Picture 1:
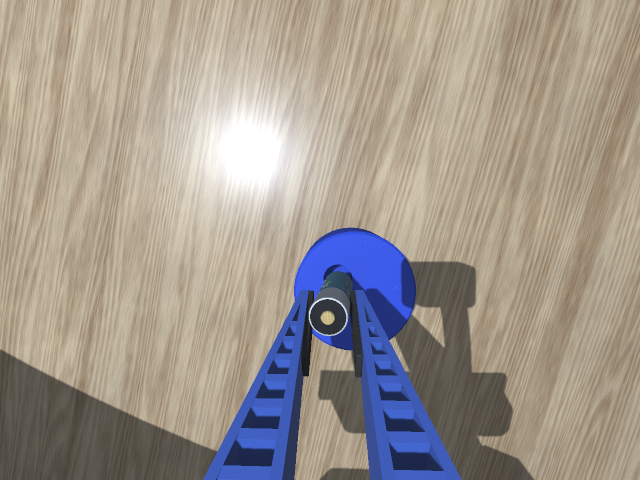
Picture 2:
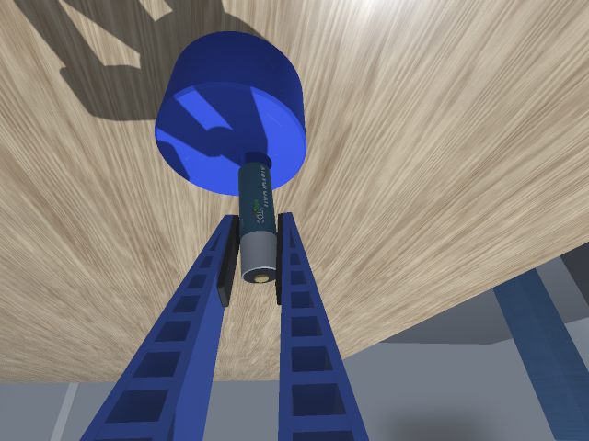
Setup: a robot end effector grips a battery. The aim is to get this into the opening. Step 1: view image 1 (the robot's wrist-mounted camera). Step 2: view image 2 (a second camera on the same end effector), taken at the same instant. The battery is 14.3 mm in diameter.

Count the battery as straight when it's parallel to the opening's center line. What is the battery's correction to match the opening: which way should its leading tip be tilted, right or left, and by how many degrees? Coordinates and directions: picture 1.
Left, 5 degrees
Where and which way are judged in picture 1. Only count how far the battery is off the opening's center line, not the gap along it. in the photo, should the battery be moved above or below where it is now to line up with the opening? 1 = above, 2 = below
1
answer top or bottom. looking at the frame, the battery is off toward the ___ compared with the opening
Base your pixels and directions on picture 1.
bottom
